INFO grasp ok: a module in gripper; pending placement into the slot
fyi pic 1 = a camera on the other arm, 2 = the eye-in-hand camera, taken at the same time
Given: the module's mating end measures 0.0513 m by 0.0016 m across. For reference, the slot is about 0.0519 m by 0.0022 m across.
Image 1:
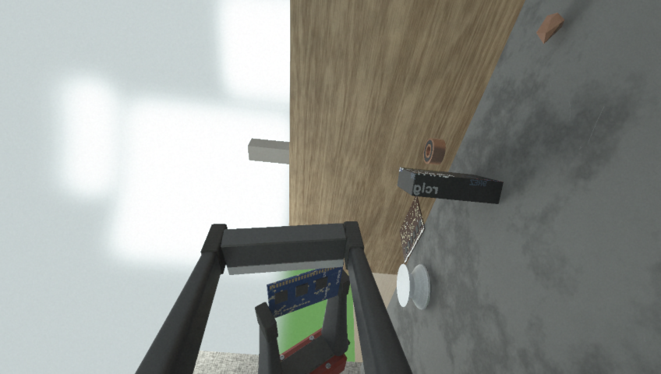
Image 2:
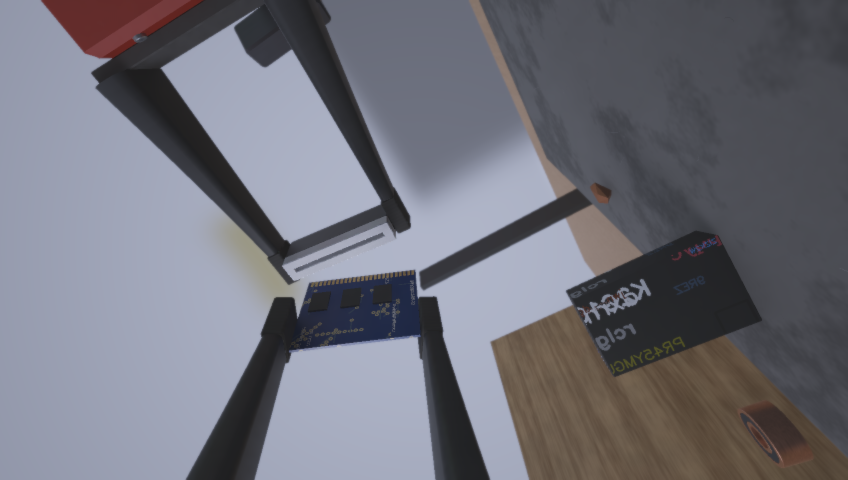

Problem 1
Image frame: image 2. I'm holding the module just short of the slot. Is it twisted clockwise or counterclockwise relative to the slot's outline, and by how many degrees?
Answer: Clockwise, 16.6 degrees.

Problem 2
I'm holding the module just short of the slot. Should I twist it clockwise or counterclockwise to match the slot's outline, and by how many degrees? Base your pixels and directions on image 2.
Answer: Counterclockwise, 16.6 degrees.

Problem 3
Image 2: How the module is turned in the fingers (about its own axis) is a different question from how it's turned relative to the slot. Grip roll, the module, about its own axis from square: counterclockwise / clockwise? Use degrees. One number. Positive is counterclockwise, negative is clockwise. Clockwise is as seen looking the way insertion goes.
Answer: 10.1

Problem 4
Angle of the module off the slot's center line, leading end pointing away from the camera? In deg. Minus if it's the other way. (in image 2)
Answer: -0.9

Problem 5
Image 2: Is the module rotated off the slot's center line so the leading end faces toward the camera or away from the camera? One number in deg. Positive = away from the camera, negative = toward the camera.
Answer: -0.9

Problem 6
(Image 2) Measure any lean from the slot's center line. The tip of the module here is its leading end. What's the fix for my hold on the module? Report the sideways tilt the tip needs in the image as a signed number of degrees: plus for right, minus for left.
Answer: -1.6°

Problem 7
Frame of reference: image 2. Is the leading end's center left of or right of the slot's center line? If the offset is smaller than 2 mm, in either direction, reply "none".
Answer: Right

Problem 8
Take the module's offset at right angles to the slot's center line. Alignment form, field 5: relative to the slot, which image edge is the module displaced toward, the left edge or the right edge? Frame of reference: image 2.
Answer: Right edge
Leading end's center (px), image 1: (307, 272)
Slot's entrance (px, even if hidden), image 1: (287, 262)
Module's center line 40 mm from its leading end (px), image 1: (305, 305)
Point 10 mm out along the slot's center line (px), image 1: (287, 272)
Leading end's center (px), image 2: (362, 277)
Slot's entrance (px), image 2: (338, 252)
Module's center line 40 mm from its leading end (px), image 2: (354, 340)
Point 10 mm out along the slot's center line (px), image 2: (336, 263)
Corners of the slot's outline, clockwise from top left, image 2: (294, 269), (382, 232), (384, 236), (296, 272)
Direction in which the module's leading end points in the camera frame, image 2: [-0.07, -0.55, 0.83]
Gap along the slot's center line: 20.5 mm
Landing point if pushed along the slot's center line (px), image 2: (364, 253)
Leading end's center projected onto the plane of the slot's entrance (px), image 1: (307, 252)
